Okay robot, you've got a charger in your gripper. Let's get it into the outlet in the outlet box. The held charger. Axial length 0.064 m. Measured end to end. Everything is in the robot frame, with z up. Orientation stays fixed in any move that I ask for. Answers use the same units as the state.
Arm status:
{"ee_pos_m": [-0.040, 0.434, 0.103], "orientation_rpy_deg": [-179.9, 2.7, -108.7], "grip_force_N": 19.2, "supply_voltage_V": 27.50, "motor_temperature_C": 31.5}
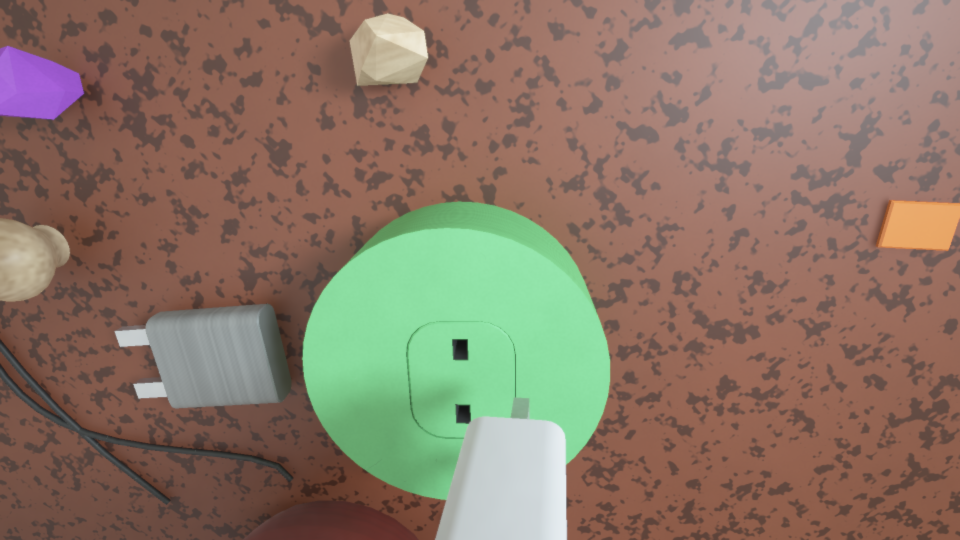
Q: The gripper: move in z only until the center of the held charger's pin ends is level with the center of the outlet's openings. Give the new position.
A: [-0.040, 0.434, 0.081]
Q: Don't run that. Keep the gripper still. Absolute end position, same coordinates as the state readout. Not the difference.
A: [-0.040, 0.434, 0.103]
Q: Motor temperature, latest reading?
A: 31.5 C
